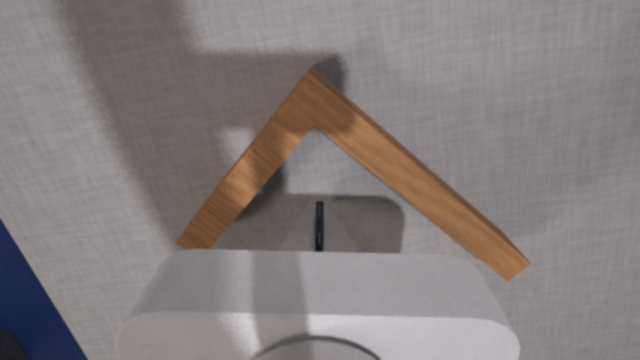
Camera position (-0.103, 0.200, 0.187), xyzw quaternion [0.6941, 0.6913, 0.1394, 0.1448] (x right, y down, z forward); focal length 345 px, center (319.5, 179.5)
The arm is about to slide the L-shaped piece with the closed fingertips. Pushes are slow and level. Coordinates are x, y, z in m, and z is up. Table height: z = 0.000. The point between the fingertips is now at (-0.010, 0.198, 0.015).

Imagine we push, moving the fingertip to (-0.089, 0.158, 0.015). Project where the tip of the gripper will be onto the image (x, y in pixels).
(233, 64)

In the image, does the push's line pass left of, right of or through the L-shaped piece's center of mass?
Left of it

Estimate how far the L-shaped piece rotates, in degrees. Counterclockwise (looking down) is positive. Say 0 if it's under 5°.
-20
